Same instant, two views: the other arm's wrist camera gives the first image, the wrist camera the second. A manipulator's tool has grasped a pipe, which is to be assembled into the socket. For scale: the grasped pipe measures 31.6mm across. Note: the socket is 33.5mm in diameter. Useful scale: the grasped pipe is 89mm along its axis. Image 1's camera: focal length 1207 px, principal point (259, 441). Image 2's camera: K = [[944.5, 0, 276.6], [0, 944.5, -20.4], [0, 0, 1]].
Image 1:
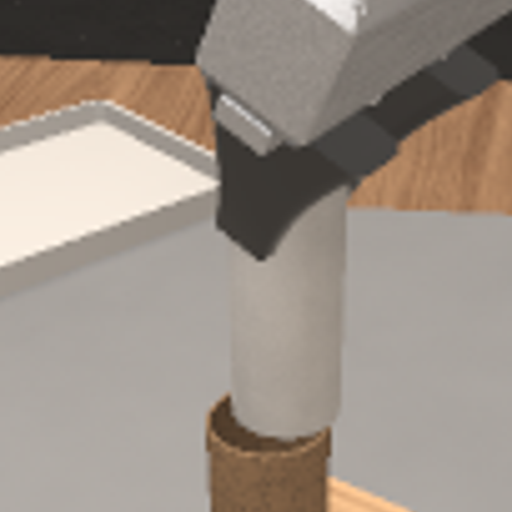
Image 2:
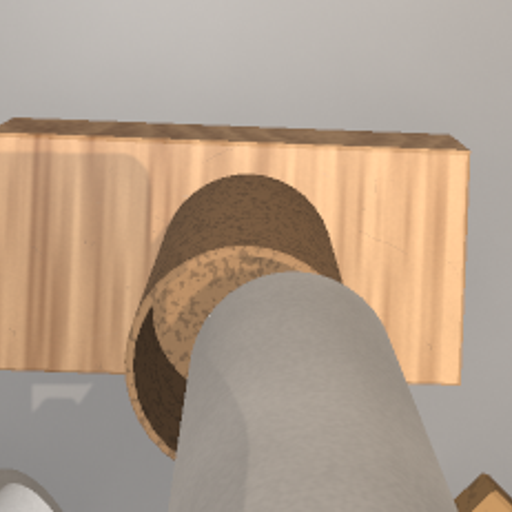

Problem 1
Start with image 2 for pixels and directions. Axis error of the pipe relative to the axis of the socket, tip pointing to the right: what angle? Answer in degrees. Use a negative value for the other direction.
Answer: -1

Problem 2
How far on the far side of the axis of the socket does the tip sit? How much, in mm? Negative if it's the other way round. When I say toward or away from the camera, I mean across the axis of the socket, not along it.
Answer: 1.6

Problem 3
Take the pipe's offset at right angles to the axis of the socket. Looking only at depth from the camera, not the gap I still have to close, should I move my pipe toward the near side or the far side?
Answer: Toward the near side.

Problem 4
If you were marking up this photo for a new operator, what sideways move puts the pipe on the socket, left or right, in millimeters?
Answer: Left, 7.5 mm

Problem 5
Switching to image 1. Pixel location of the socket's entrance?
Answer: (268, 418)

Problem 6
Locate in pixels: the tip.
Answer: (286, 406)

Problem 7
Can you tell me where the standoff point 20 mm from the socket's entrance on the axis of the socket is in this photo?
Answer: (266, 360)

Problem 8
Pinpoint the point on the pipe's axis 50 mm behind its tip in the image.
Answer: (286, 253)

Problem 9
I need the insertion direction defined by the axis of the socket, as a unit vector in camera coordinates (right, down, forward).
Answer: [0.02, 0.80, 0.60]

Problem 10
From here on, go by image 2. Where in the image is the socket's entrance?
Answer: (243, 365)

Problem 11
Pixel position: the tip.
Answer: (292, 374)

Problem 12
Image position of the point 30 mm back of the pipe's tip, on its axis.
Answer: (304, 478)

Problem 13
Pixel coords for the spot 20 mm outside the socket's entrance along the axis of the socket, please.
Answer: (240, 426)

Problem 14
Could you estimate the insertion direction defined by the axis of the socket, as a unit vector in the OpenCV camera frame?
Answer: [-0.02, 0.00, 1.00]

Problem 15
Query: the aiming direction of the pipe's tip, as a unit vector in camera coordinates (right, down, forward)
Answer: [-0.03, 0.00, 1.00]

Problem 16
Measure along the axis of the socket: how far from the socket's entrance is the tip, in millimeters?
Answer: 0.3 mm

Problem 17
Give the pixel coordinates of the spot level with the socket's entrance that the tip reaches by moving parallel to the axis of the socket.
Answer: (292, 373)

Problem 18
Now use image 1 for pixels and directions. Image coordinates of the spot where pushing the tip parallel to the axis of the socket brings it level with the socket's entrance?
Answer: (286, 407)
